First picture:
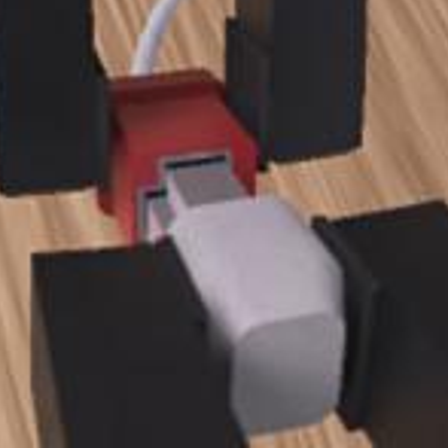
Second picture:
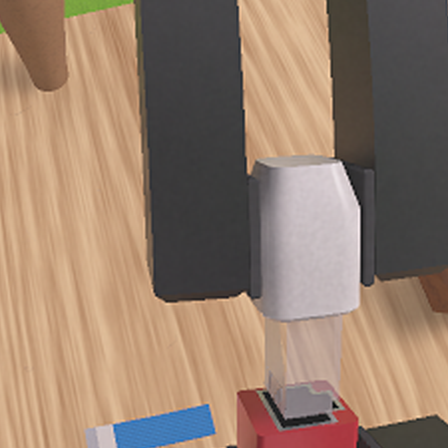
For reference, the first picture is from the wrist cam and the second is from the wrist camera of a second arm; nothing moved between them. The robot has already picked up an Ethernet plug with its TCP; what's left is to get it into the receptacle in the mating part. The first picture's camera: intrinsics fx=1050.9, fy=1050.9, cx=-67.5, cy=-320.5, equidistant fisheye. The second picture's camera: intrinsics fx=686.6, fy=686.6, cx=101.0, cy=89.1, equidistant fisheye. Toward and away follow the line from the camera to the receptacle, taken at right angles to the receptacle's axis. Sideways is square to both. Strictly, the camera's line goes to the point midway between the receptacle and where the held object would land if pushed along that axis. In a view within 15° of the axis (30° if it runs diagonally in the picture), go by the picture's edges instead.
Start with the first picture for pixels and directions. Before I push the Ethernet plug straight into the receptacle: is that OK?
Yes. It's lined up and straight, so slide it straight in.
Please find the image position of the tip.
(195, 211)
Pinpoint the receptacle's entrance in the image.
(194, 206)
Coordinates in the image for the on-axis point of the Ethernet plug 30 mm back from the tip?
(273, 351)
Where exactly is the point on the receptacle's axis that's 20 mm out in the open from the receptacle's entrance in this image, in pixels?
(242, 291)
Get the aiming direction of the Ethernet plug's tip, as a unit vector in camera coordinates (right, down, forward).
[0.00, 0.06, 1.00]
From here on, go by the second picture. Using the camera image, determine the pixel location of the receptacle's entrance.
(295, 406)
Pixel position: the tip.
(296, 399)
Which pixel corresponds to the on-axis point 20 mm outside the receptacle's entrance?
(297, 273)
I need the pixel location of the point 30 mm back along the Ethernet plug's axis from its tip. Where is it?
(297, 192)
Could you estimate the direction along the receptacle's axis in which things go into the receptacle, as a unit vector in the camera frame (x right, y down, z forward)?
[0.05, 1.00, 0.00]
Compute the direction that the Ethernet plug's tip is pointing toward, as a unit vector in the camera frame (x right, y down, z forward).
[0.05, 1.00, 0.00]
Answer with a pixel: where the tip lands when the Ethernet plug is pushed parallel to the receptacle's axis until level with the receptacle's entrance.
(296, 405)
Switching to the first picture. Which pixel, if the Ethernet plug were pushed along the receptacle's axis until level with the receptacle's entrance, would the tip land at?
(193, 207)
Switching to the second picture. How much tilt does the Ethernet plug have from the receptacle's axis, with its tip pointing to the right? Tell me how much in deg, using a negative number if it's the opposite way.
0
